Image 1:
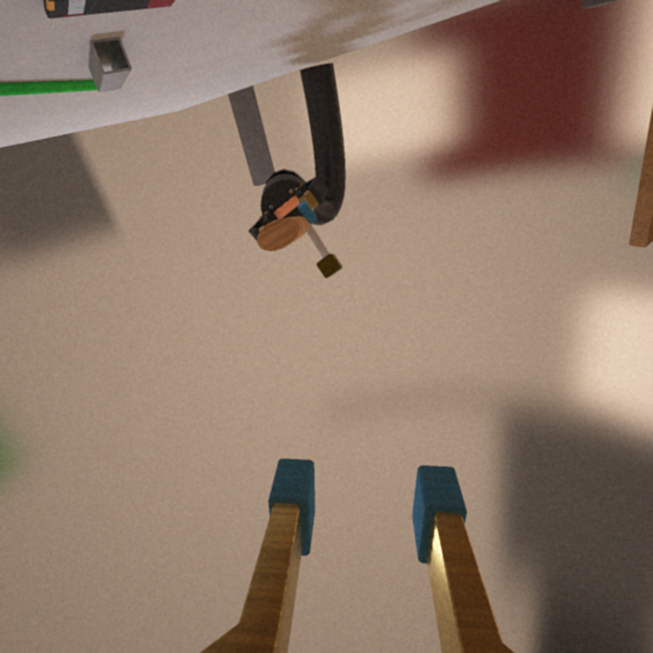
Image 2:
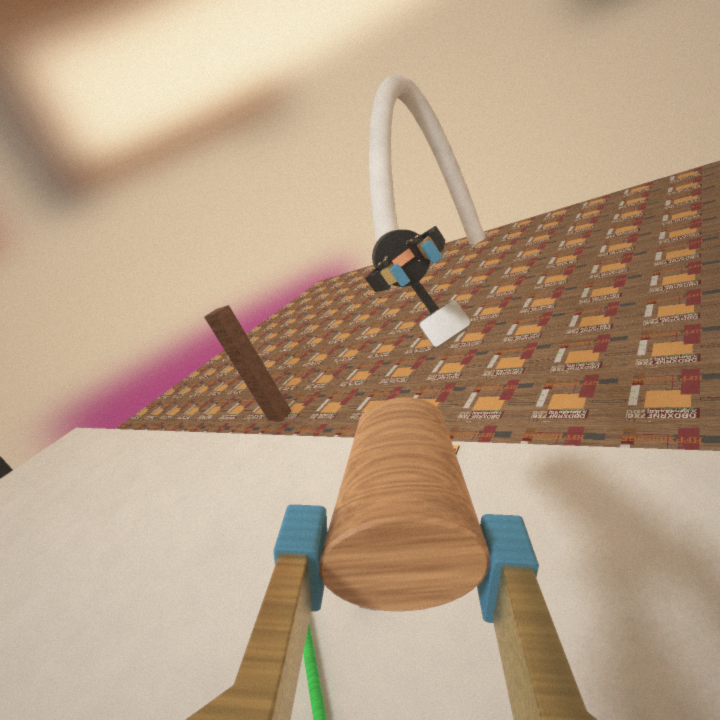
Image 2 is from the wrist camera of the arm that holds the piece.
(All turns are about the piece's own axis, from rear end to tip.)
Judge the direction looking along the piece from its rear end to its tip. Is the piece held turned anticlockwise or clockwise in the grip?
Anticlockwise
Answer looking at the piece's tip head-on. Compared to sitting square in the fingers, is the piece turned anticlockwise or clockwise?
Clockwise
